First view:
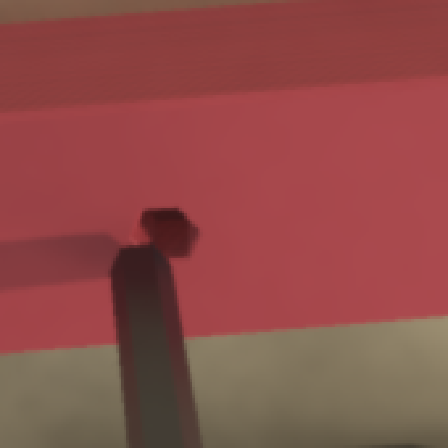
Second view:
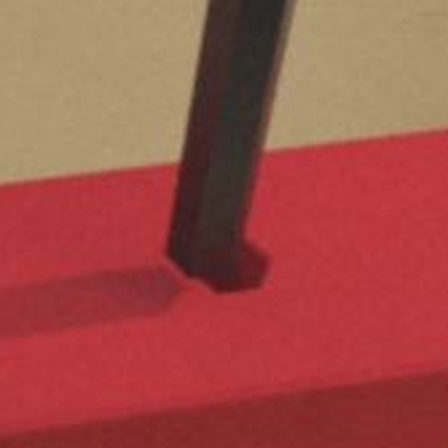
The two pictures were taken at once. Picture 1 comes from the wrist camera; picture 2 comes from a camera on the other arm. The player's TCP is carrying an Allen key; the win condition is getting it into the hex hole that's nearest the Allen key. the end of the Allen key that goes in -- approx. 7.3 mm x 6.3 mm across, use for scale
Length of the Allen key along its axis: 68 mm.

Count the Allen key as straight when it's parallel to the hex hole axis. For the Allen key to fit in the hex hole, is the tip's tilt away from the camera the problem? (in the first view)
Yes
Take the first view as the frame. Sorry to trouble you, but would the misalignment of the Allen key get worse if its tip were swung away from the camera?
Yes
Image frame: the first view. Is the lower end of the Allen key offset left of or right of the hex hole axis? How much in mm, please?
left, 2.6 mm
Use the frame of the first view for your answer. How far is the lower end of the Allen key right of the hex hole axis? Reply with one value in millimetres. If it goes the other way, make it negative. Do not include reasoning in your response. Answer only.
-2.6
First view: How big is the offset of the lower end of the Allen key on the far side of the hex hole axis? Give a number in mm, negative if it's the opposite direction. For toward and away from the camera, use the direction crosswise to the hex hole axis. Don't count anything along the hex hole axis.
+2.5
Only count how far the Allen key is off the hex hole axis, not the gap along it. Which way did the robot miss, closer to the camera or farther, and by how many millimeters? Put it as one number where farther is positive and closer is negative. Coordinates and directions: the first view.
+2.5 mm
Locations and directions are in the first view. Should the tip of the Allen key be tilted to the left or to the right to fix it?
The tip should be tilted to the right.
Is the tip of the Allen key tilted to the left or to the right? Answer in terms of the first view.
The tip is tilted to the left.
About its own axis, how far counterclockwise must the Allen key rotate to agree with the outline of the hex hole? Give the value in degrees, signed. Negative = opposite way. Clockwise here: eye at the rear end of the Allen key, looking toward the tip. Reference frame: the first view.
+2.6
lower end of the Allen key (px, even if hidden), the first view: (140, 265)
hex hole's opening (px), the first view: (165, 235)
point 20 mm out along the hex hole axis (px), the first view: (156, 341)
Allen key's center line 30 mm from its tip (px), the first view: (163, 431)
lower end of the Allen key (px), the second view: (201, 258)
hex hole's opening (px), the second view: (229, 264)
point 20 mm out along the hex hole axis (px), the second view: (234, 101)
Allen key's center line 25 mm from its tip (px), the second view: (245, 37)
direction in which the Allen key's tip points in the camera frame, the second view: [-0.12, 0.73, 0.67]
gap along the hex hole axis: 3.1 mm
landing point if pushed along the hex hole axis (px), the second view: (201, 281)
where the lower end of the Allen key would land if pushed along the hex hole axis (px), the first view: (141, 250)
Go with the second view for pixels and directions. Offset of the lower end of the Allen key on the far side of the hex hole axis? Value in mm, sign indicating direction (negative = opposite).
-2.4
